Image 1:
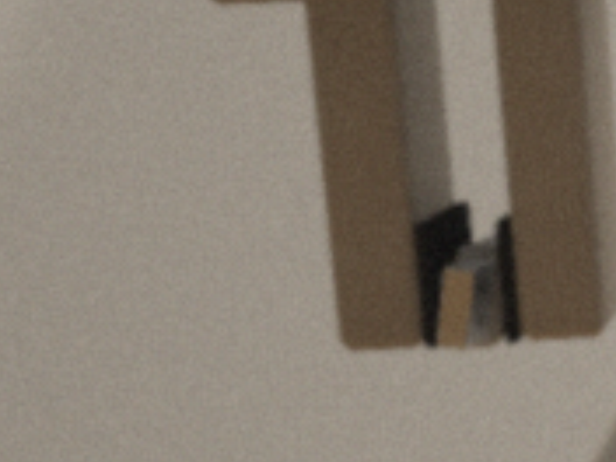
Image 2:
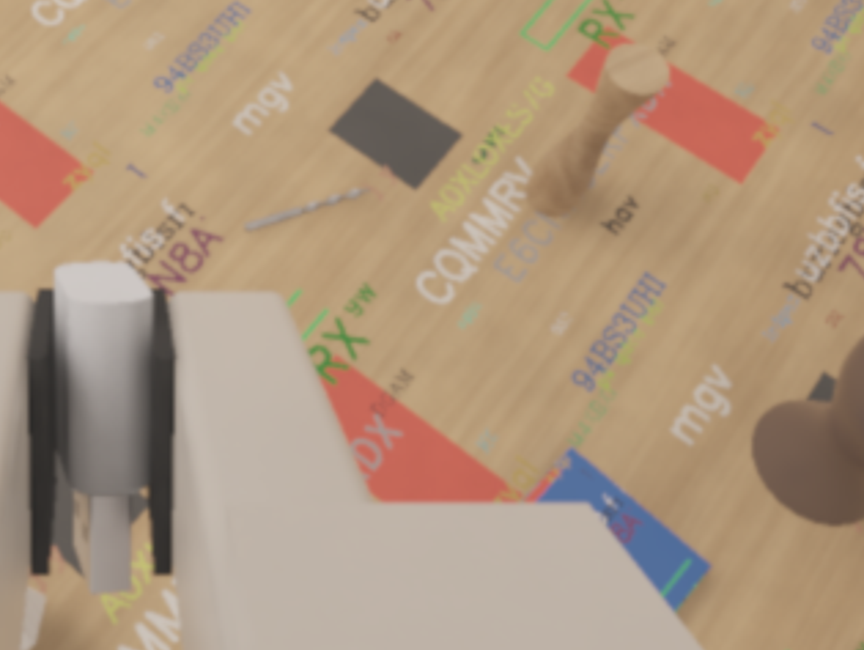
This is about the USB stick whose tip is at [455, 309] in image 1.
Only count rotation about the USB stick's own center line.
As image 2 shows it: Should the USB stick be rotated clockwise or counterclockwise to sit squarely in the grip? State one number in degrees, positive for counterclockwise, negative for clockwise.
-10
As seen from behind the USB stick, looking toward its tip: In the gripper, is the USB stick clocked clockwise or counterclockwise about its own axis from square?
counterclockwise
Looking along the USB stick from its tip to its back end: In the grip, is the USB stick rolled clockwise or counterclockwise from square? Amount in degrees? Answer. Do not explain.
10° clockwise
